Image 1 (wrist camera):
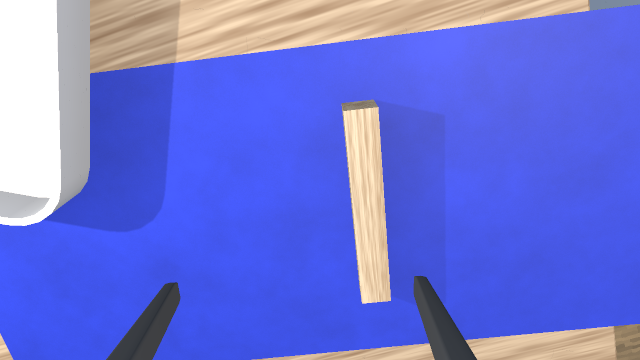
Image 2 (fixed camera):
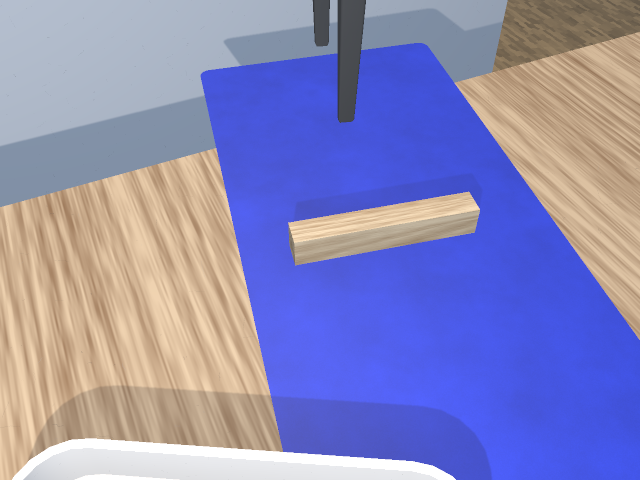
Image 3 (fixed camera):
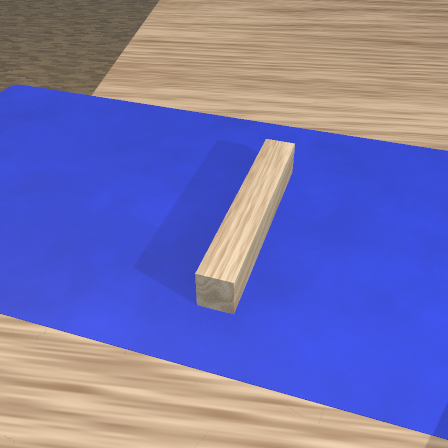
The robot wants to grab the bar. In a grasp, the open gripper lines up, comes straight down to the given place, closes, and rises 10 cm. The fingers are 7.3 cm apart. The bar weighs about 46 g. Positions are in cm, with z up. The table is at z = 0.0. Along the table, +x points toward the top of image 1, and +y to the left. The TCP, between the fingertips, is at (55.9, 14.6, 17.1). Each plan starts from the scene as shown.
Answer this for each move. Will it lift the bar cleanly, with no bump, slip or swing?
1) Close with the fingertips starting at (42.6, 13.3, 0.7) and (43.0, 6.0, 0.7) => No
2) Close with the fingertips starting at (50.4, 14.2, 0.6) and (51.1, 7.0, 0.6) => Yes
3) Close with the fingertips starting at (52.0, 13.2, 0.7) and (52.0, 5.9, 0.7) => Yes
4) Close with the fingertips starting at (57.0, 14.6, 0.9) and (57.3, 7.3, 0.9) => Yes
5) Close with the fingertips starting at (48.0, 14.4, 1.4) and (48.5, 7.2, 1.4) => Yes
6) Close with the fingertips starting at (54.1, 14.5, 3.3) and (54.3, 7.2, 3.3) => No
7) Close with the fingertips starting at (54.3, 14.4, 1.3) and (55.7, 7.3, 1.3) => Yes
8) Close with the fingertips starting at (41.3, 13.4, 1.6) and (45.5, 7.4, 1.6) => No
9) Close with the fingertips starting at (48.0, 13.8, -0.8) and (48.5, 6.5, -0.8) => No
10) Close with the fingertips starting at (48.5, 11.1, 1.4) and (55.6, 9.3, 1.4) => No
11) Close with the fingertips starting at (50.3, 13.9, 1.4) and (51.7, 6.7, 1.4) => Yes
